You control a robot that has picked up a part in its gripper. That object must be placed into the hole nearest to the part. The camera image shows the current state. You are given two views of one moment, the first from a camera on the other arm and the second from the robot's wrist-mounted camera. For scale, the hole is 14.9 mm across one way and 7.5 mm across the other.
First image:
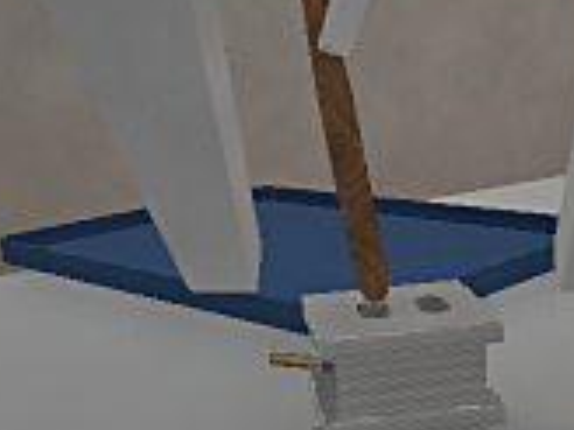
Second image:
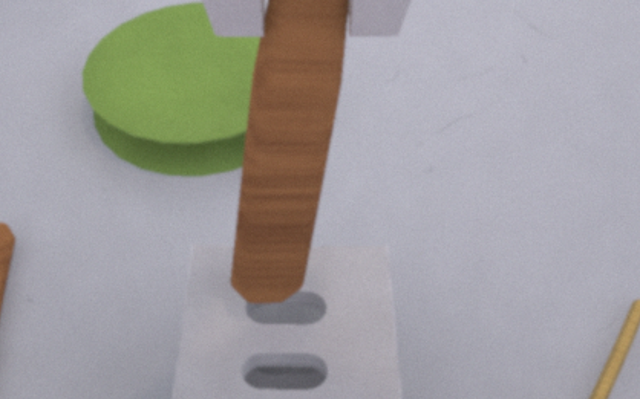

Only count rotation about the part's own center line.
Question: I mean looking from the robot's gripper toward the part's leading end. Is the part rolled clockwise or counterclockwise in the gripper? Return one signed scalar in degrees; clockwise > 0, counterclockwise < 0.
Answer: -10
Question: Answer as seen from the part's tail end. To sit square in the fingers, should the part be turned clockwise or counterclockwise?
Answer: Clockwise
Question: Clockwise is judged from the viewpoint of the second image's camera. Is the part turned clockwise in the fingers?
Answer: No
